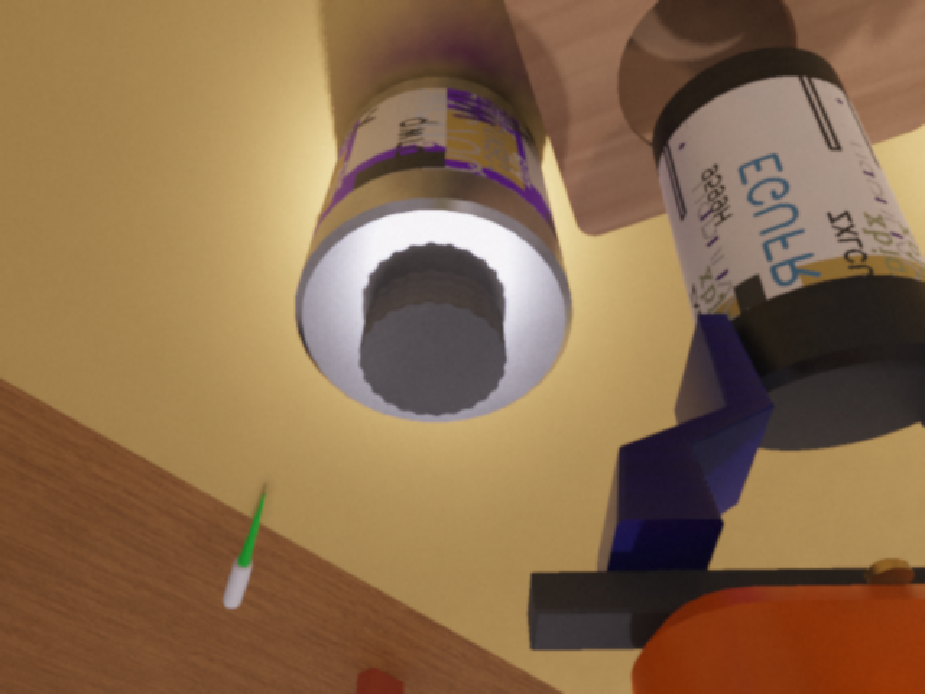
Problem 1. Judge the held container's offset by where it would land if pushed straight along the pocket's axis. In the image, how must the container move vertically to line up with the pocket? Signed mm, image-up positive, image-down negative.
+5.2 mm
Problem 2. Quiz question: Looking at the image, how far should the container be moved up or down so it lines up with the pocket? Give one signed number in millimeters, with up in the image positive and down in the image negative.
+5.2 mm
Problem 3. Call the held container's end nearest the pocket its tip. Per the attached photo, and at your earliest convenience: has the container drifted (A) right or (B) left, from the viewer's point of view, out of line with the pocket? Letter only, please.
A
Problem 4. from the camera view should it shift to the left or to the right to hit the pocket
to the left
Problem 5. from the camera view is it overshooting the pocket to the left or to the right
to the right
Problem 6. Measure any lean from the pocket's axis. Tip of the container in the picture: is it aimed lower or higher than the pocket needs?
higher
